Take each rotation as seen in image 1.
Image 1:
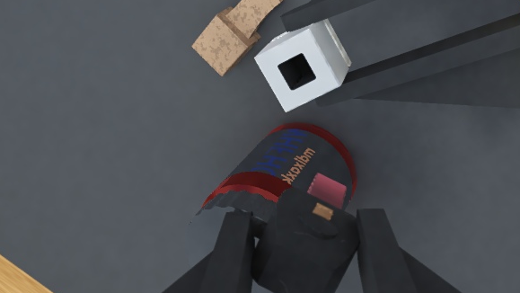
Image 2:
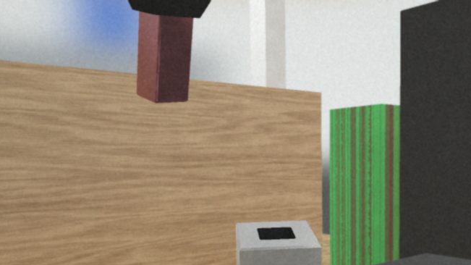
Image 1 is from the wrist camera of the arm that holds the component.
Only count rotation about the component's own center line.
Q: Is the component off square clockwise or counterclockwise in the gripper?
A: Clockwise
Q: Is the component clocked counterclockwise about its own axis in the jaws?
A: No
